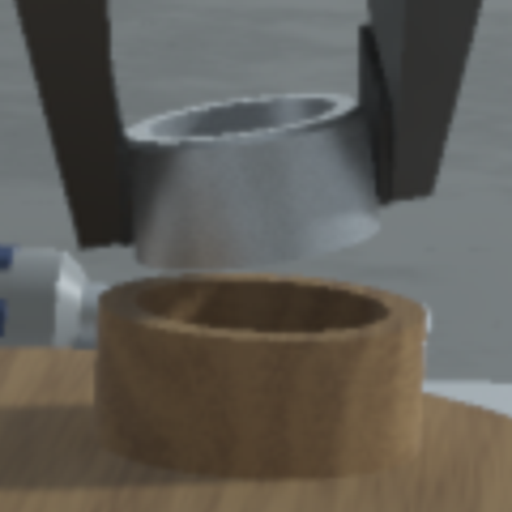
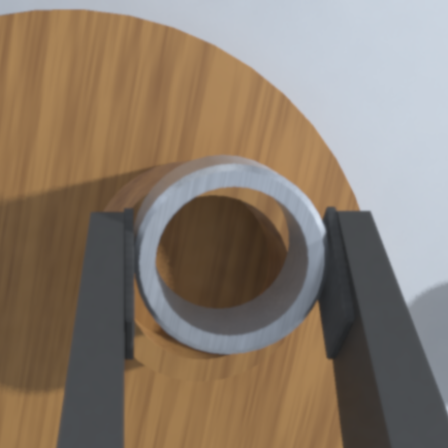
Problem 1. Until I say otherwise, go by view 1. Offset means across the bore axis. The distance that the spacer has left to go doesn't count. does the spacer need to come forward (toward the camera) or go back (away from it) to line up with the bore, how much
forward, 8 mm

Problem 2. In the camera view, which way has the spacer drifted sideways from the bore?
To the left

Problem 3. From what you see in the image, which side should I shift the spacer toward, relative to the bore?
The right

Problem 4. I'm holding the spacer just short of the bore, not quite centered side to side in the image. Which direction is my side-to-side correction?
Rightward.

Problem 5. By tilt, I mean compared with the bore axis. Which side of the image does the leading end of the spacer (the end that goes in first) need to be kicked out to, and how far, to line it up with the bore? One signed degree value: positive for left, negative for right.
10.4°

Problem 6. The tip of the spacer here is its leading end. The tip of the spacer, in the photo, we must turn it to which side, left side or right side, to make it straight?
left
